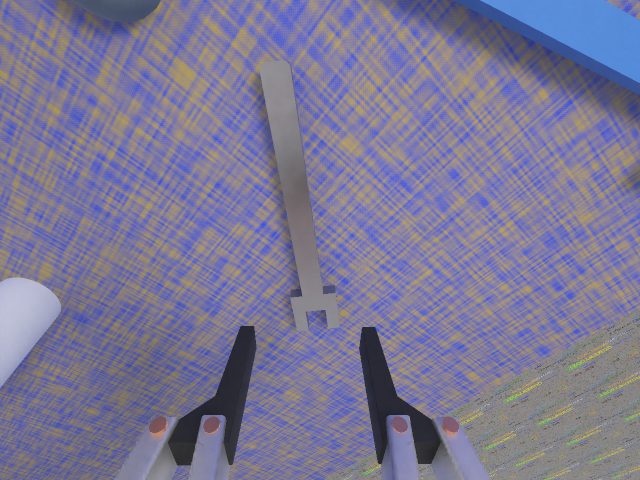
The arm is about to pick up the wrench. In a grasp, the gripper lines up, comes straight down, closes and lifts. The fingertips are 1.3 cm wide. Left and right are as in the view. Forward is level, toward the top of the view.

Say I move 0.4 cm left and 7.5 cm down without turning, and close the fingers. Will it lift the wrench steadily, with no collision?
No.

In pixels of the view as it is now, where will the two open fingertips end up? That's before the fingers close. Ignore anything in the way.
(268, 244) and (337, 246)

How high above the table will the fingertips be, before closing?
1.3 cm

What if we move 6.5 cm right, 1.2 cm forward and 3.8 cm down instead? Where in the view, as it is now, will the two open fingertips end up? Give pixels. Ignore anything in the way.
(393, 260) and (478, 261)

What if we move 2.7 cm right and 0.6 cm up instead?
(319, 348) and (427, 349)

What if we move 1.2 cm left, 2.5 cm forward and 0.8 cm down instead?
(220, 277) and (331, 278)

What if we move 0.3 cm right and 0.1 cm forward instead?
(263, 336) and (368, 337)

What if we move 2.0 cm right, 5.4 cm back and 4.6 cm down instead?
(307, 340) and (376, 340)

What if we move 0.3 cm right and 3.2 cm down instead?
(271, 288) and (358, 289)

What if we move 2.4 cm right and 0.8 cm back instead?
(314, 350) and (415, 350)

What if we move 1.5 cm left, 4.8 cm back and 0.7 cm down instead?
(238, 393) and (323, 393)
